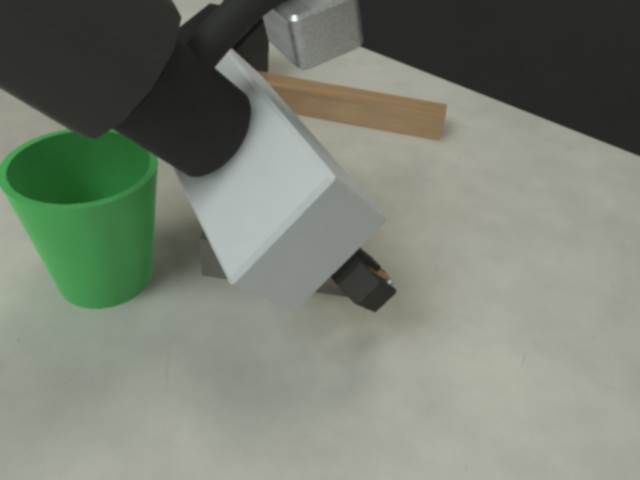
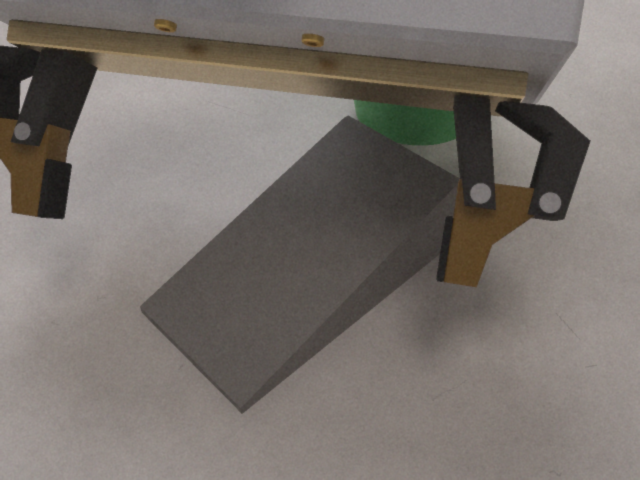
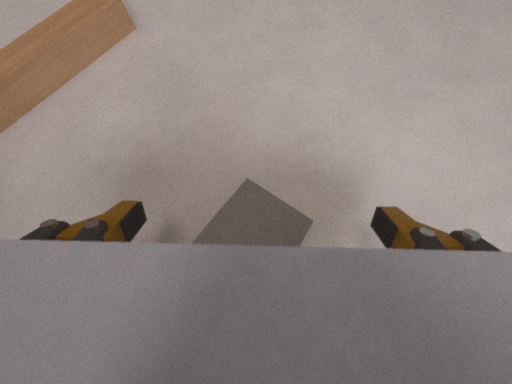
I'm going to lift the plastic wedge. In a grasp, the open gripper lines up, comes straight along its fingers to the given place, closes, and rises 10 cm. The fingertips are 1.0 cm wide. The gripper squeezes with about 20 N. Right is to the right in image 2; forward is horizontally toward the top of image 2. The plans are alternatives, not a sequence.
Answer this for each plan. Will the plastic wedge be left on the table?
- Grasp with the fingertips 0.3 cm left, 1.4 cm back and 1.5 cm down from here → Yes
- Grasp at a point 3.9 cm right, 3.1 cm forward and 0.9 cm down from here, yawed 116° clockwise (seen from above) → Yes
